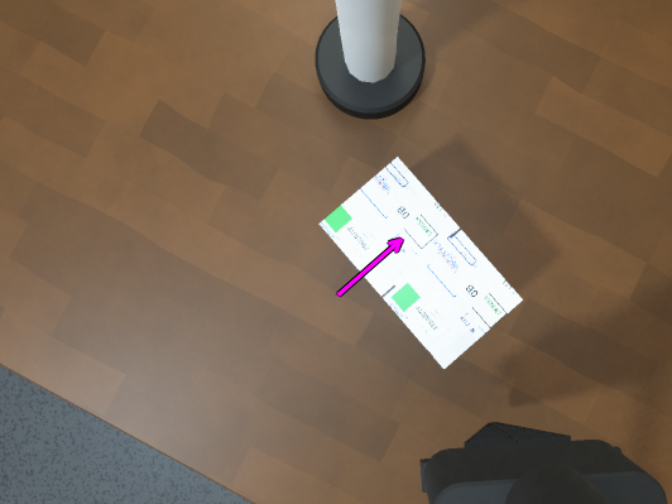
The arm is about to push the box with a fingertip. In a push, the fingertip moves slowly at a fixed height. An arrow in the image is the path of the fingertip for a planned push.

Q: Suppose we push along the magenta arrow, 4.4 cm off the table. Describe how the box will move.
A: It slides, and turns clockwise by about 35° (seen from above).
